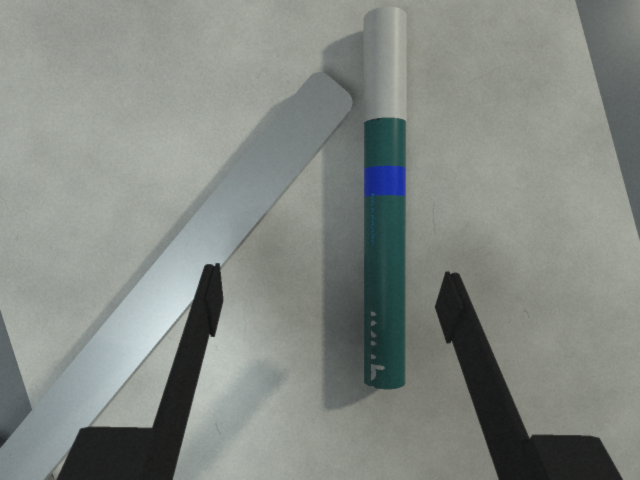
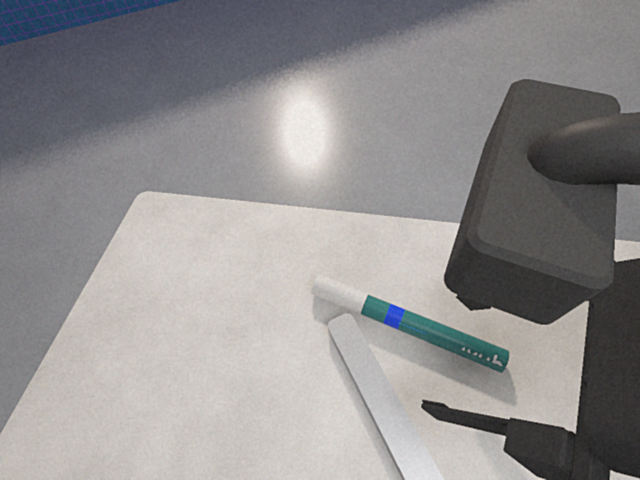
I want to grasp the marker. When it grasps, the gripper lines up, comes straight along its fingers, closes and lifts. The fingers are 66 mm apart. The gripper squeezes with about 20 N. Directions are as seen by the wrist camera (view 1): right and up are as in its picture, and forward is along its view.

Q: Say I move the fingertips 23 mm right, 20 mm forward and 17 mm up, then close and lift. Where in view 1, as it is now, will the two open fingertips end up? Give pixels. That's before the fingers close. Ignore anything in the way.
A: (302, 225) and (489, 233)

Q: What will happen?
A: The fingers miss it, and close on air.
